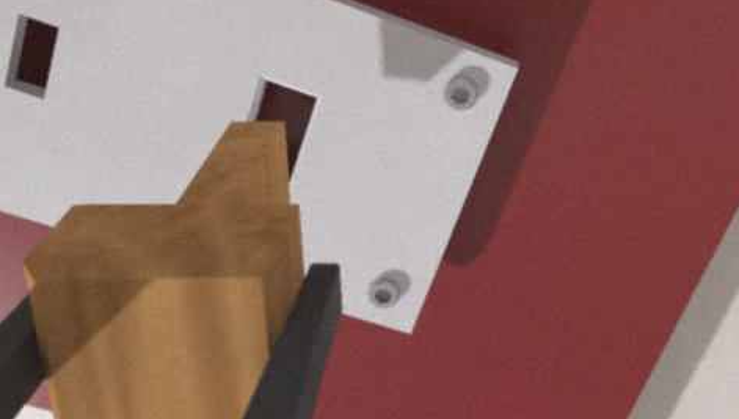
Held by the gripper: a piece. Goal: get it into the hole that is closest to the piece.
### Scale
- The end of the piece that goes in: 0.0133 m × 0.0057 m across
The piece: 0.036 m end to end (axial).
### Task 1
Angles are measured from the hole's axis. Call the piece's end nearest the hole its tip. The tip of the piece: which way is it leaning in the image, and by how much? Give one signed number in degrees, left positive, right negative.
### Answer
3°
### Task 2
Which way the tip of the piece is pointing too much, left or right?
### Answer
It points too much to the left.
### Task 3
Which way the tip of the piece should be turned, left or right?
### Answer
It should be turned to the right.
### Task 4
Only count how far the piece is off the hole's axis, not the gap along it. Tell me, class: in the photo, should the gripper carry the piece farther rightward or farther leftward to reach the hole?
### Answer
It should carry it farther leftward.
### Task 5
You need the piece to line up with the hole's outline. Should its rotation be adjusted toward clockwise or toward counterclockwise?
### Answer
It should be adjusted toward clockwise.
